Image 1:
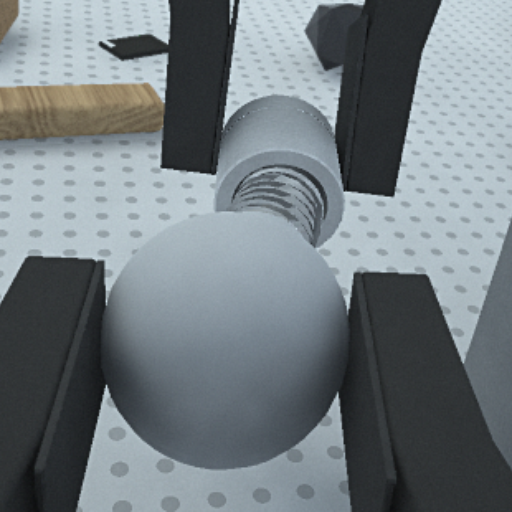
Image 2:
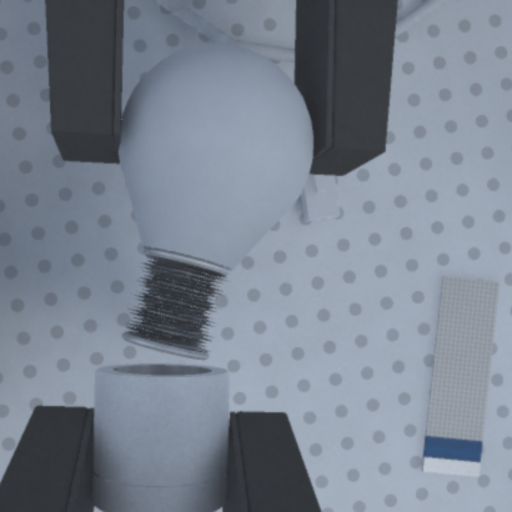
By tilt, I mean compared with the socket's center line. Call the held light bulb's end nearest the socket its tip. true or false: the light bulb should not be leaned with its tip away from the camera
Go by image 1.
true
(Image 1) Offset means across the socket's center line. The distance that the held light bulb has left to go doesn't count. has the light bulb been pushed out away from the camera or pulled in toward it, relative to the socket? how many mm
pulled in toward the camera, 3 mm
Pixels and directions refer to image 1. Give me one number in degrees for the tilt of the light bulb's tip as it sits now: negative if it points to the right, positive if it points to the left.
-13°
